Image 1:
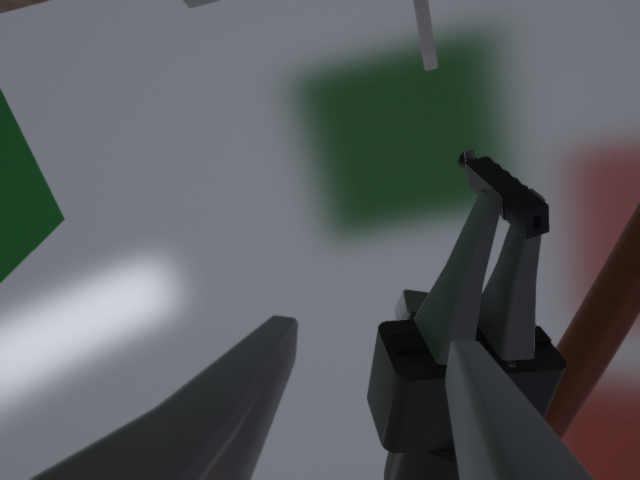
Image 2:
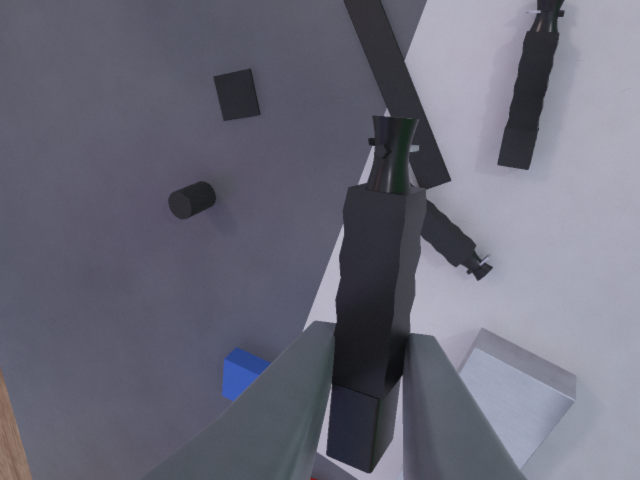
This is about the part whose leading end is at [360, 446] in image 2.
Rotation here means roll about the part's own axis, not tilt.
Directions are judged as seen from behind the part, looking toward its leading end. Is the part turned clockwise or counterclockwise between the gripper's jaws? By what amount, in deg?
Clockwise, 20°
